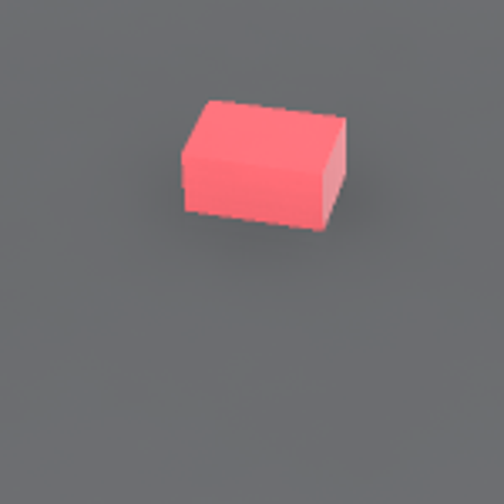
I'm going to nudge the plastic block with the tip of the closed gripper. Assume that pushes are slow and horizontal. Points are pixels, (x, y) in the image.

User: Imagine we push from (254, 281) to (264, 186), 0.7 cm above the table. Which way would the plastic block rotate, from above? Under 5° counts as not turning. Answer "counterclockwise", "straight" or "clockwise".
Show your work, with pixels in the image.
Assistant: In the image, it goes mostly up.
The center of mass is at (265, 164). Projected to the push's height, it's at (265, 172).
The push's line passes through the center of mass.
Pushing up, through the center of mass, slides it with almost no turn.
Answer: straight
